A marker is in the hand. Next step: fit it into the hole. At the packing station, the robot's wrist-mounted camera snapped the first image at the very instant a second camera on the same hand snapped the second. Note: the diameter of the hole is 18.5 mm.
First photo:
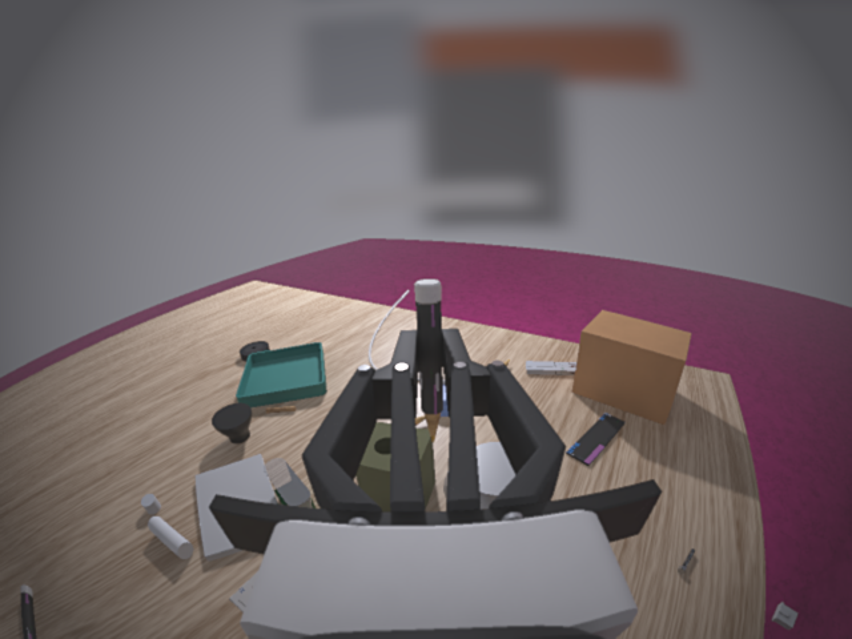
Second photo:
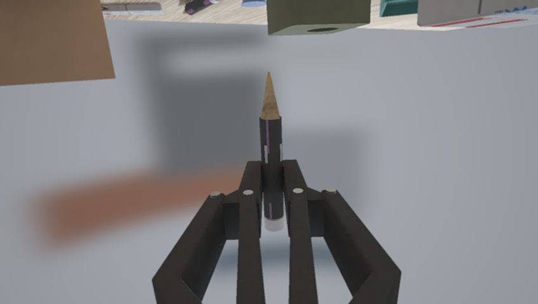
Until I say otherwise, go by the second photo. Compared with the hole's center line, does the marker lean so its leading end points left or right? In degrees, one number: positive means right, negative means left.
2

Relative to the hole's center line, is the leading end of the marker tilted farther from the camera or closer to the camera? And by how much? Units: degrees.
Closer, 3°

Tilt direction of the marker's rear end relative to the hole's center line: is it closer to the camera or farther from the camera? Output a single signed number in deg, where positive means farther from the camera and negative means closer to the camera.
3

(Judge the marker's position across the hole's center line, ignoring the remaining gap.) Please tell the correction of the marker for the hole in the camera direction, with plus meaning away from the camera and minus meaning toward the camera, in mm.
+24.7 mm

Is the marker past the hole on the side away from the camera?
No
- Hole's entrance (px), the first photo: [386, 445]
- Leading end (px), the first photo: [433, 442]
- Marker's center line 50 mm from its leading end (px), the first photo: [430, 371]
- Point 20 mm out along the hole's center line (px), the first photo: [383, 424]
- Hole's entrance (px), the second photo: [322, 29]
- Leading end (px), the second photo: [268, 71]
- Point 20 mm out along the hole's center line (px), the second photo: [322, 64]
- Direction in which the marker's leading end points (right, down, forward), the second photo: [-0.04, -0.94, -0.33]
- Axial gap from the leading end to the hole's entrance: 22.0 mm
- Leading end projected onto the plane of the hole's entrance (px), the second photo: [266, 28]
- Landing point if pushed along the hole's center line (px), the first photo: [434, 466]

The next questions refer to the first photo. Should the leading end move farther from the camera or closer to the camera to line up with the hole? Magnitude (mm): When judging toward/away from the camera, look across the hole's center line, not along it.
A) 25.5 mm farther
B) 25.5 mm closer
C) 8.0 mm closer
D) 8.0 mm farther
A

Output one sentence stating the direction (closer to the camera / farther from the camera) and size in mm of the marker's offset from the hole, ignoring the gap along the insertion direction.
The marker is 25.5 mm closer to the camera.
